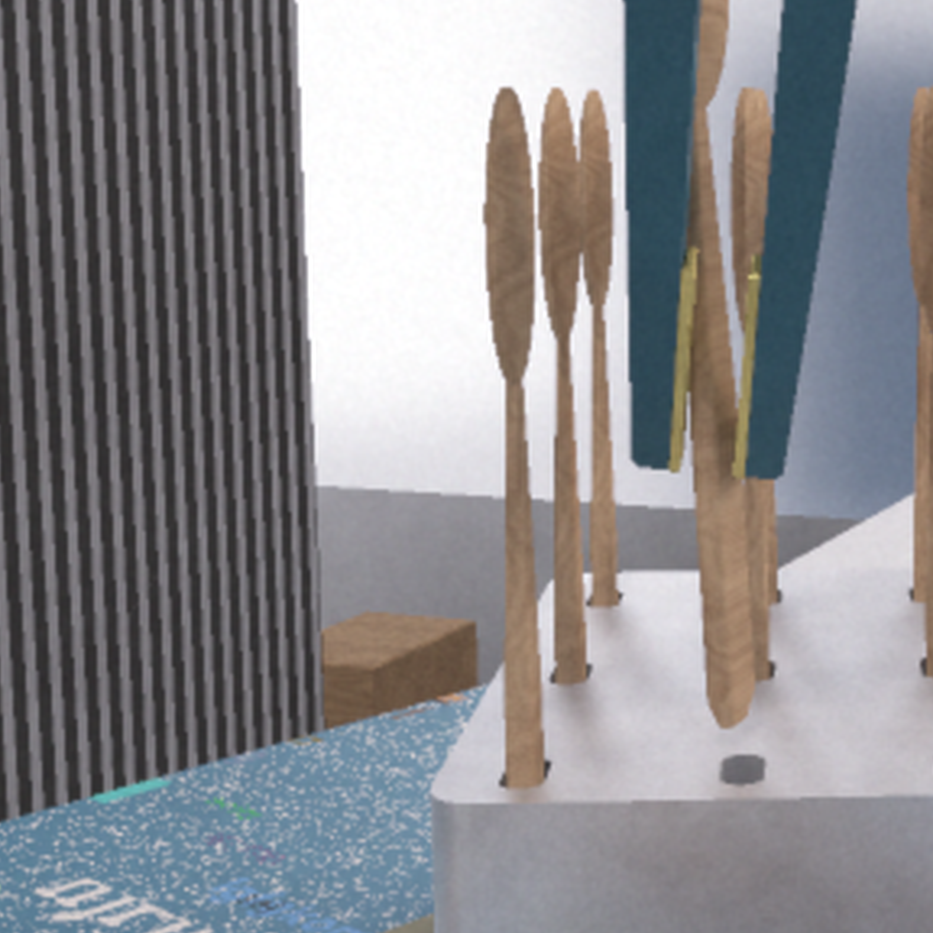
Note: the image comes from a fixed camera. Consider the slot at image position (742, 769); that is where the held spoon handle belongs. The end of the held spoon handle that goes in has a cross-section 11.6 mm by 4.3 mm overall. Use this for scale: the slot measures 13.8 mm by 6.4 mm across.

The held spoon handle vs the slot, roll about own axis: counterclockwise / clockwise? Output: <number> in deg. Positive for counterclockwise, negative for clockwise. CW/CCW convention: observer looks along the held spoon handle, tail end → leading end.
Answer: -20

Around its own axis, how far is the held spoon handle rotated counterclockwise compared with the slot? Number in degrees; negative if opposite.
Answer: -20

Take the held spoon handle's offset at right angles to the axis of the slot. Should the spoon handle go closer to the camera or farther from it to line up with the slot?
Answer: Closer

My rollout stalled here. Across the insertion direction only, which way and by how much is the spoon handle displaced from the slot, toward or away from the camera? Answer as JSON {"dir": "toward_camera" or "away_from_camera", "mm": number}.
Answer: {"dir": "away_from_camera", "mm": 13.7}

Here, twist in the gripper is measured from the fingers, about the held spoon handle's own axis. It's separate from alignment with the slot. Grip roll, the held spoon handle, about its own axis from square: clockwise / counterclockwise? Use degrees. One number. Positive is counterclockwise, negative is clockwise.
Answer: -19

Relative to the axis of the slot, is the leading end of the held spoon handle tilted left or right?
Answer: right

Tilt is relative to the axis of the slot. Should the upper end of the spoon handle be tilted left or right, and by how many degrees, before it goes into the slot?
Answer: Right, 3 degrees
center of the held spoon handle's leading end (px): [733, 721]
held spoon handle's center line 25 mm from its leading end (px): [722, 558]
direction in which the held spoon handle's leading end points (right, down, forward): [0.05, 0.99, 0.10]
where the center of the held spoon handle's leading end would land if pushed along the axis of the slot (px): [733, 740]
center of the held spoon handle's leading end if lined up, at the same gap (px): [742, 749]
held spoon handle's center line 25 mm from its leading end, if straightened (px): [730, 558]
